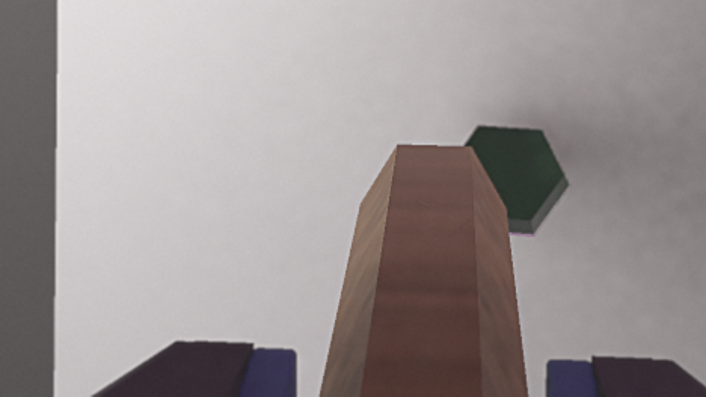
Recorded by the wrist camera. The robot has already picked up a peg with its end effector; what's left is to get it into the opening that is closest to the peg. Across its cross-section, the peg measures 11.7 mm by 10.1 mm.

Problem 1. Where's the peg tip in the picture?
(432, 205)
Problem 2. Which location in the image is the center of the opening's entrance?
(506, 181)
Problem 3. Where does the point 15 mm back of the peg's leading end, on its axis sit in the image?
(429, 280)
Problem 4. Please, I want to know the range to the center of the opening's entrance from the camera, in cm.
12.2 cm
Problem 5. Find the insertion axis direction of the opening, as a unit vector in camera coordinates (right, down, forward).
[0.06, -0.17, 0.98]
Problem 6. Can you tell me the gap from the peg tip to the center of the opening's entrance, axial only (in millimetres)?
20
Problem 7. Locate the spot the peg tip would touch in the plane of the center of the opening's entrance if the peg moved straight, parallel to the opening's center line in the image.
(436, 133)
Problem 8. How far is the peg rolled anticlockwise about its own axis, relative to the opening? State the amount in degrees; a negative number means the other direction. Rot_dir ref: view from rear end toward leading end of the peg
3
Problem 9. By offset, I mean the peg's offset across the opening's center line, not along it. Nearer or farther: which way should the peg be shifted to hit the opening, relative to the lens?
Farther
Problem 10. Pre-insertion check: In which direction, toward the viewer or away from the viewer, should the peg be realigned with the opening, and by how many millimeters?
Away from the viewer, 5 mm
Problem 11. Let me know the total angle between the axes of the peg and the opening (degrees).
0
